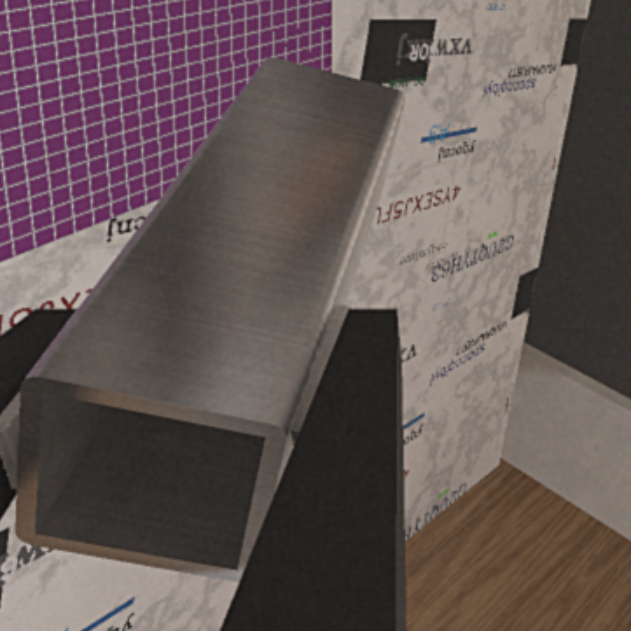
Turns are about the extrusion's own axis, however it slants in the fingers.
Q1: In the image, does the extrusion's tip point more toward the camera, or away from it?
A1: away

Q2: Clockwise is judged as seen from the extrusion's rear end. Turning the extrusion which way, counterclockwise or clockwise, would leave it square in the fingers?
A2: counterclockwise

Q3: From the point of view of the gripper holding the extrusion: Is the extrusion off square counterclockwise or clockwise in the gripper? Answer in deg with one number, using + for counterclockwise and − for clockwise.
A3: -16

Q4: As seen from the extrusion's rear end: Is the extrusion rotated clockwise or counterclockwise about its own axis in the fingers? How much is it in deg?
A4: 16 deg clockwise
